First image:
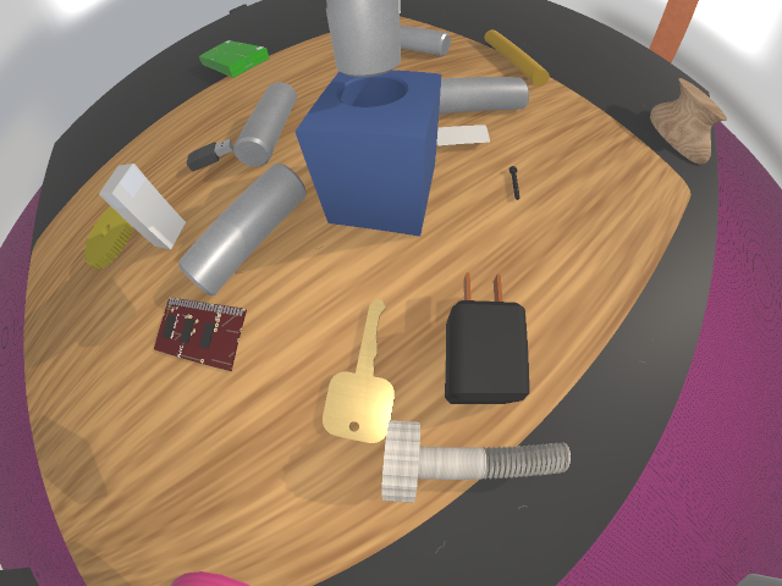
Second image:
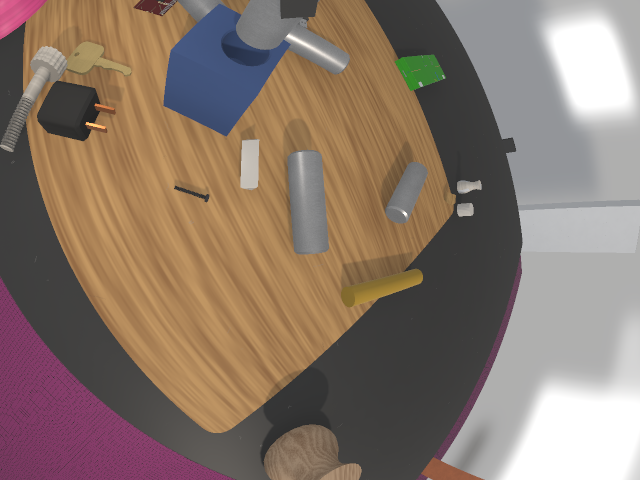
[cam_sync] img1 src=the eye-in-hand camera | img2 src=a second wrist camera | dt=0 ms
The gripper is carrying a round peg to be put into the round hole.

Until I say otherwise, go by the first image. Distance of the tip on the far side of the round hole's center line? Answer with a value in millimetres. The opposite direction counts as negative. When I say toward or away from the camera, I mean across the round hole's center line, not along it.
1.6
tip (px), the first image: (368, 65)
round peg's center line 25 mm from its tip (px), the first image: (362, 9)
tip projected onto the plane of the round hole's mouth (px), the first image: (371, 87)
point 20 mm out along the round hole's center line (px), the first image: (367, 46)
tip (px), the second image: (258, 34)
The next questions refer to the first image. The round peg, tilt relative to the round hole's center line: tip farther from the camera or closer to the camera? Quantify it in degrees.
0°
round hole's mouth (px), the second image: (247, 45)
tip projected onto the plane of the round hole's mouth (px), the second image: (250, 46)
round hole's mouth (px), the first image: (372, 89)
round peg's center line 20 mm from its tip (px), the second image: (276, 8)
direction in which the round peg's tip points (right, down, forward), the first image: [0.04, 0.39, 0.92]
